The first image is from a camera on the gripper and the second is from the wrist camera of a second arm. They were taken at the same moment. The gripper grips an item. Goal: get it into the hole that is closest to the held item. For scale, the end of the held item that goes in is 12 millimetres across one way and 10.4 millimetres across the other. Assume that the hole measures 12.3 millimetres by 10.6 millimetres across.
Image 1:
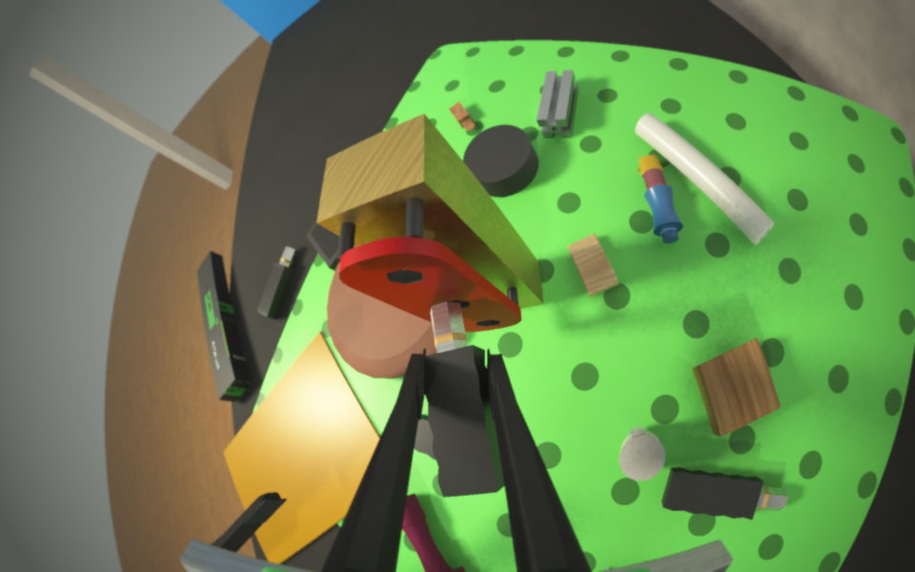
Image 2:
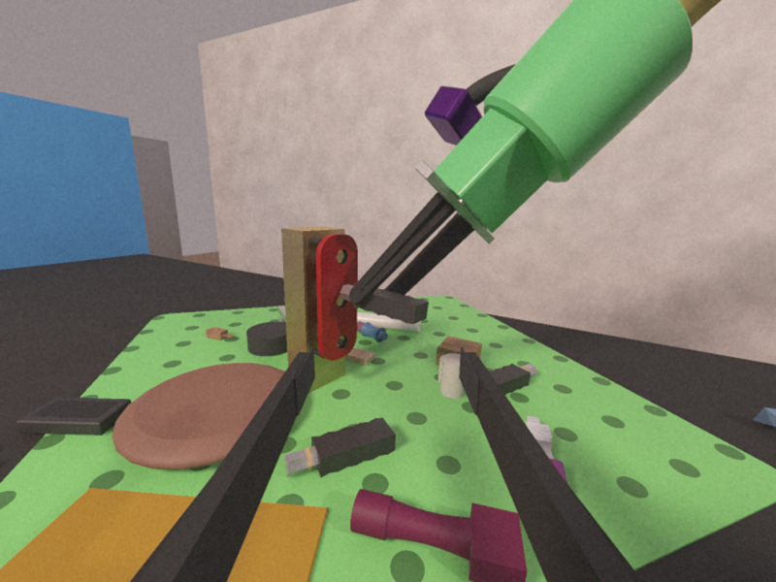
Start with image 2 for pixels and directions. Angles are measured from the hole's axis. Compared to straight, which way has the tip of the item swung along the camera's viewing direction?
Toward the camera
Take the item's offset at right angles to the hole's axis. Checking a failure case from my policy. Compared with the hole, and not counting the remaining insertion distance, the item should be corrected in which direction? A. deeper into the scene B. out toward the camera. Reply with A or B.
A
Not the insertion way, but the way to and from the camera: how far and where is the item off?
3 mm too close to the camera
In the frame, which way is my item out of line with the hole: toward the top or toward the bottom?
top
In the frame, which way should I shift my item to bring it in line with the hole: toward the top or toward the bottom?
bottom
